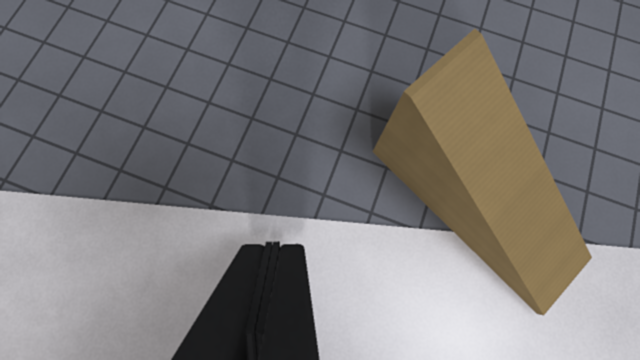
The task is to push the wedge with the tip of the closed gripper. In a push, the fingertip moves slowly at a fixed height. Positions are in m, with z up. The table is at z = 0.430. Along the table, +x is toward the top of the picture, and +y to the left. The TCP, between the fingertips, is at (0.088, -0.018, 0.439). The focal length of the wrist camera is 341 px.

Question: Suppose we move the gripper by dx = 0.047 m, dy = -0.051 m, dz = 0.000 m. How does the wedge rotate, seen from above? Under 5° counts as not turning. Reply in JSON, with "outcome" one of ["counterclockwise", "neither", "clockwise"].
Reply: {"outcome": "clockwise"}

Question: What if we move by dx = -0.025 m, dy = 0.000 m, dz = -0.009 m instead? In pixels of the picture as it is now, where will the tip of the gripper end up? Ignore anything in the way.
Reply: (272, 356)
